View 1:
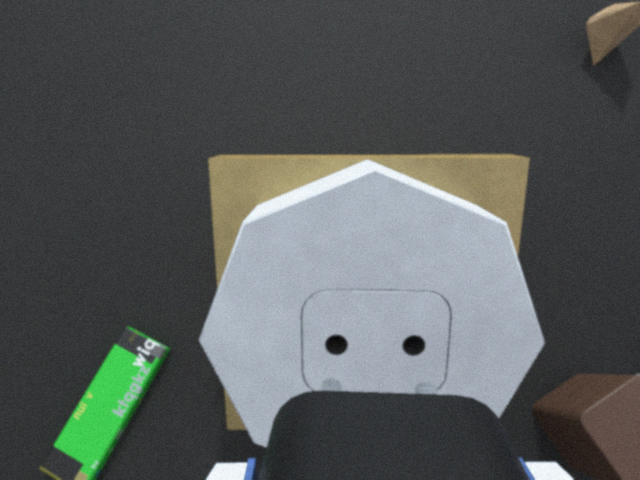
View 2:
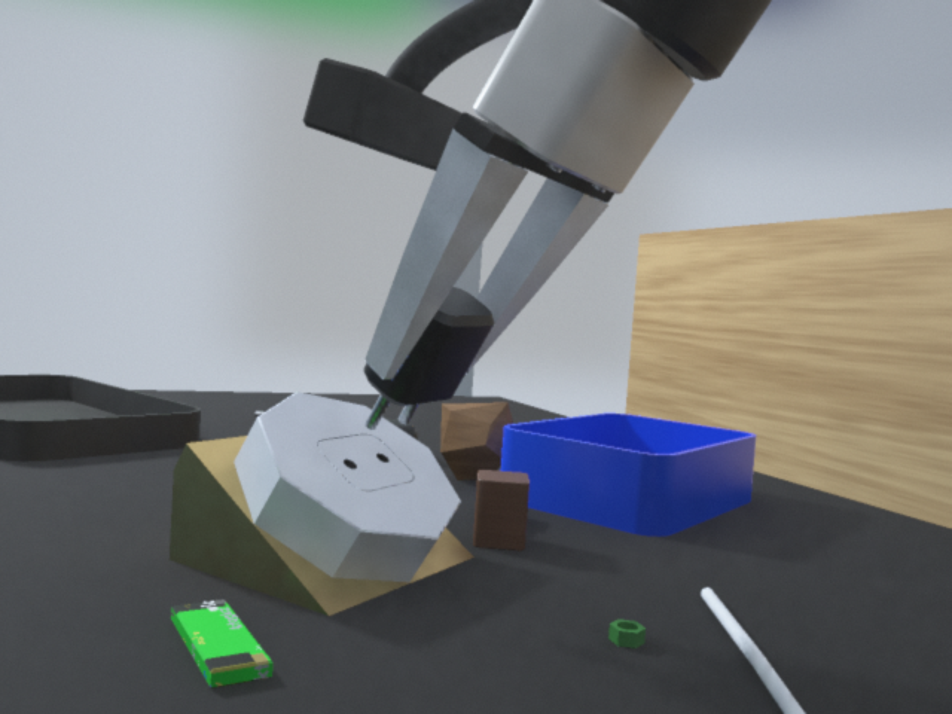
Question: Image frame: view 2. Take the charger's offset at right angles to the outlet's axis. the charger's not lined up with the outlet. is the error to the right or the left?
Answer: to the left

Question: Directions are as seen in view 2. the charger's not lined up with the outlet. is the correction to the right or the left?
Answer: to the right

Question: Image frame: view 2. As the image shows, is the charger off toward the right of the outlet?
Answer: No

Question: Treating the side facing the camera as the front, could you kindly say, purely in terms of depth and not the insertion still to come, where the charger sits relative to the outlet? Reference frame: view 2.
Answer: In front of it

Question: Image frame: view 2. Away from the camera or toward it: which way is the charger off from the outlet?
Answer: toward

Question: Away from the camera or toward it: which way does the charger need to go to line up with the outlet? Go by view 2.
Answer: away

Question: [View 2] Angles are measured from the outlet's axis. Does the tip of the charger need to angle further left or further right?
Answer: Further left

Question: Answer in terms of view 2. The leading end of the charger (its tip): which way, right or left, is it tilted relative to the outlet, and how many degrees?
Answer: Right, 2°

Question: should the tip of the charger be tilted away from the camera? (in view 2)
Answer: no

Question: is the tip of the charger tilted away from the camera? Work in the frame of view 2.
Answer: yes

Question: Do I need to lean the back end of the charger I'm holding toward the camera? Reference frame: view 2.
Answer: No.
